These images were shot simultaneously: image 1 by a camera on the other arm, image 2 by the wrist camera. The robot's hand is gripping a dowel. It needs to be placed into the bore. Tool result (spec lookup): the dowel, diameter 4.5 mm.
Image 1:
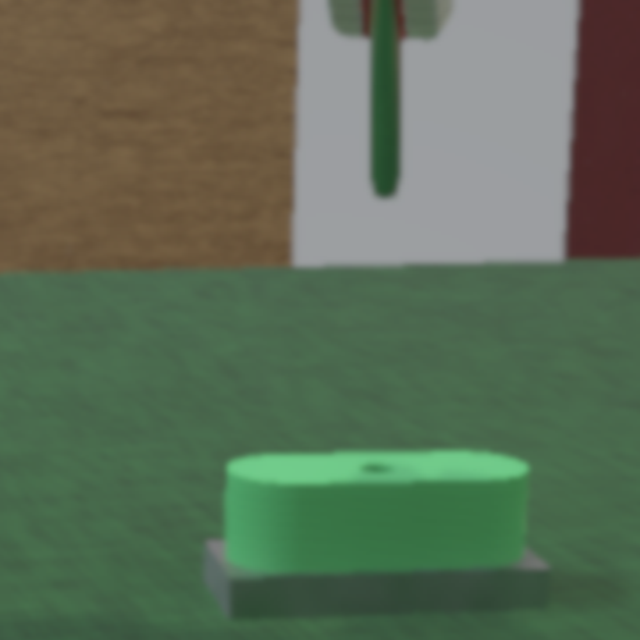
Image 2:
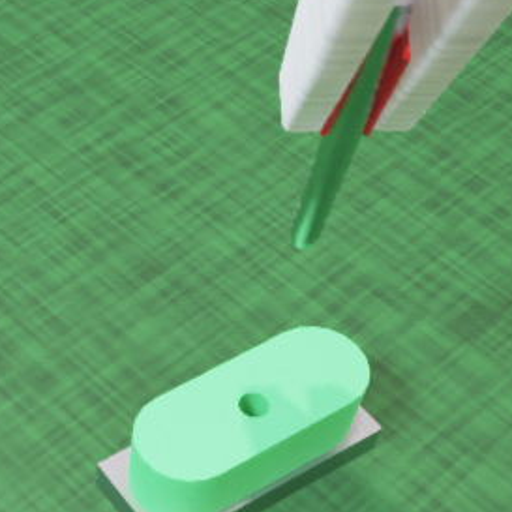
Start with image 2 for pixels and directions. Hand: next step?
Tilt the dowel's upper end 3° left and 9° farther from the camera, pivoting on its leading end. Shift the dowel 1.3 mm farther from the camera. Then slide it straight in.
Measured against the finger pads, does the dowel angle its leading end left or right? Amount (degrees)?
0°
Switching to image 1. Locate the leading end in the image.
(385, 195)
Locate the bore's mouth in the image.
(377, 468)
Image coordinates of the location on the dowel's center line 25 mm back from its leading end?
(385, 17)
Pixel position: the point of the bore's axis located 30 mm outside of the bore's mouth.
(385, 264)
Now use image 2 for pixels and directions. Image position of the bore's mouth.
(253, 405)
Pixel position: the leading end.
(302, 239)
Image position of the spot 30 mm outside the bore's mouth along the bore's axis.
(287, 281)
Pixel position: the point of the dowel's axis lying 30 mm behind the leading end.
(361, 84)
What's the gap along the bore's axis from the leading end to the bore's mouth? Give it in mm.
39.9 mm
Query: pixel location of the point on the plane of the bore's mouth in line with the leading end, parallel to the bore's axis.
(255, 411)
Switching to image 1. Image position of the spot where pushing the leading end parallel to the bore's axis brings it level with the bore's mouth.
(374, 470)
